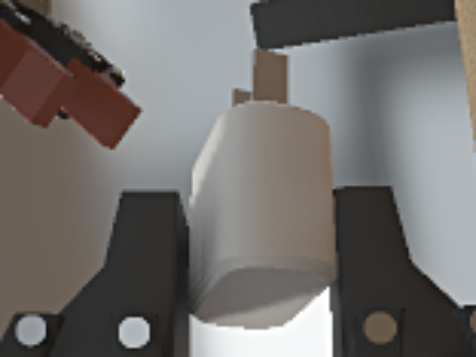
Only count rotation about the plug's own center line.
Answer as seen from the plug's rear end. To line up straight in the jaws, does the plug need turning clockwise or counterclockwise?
counterclockwise

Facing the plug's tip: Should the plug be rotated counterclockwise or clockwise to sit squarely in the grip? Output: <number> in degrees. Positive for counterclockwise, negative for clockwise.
-19

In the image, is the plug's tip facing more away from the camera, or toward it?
away
